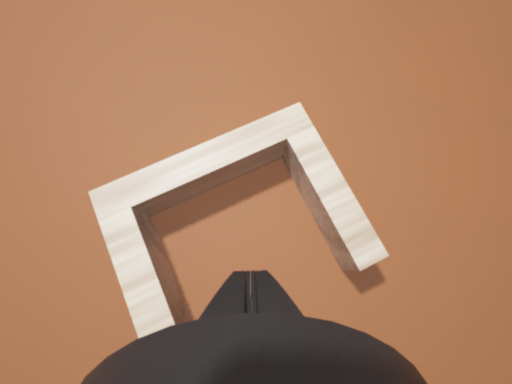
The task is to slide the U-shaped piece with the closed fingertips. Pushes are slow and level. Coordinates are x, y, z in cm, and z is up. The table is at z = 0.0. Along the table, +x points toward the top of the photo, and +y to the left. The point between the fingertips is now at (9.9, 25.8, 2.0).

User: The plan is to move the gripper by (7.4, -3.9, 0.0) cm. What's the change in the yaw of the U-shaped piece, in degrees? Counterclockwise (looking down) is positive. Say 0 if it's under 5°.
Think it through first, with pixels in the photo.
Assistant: The push goes from (250, 275) to (332, 116).
In the photo, it goes mostly up.
The center of mass is at (228, 207). Projected to the push's height, it's at (226, 203).
The push's line passes right of the center of mass.
Pushing up, right of the center of mass, turns it counterclockwise.
Answer: 21

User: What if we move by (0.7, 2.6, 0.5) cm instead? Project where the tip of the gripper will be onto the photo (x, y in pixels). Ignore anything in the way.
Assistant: (187, 256)

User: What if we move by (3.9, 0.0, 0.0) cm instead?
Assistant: (249, 184)
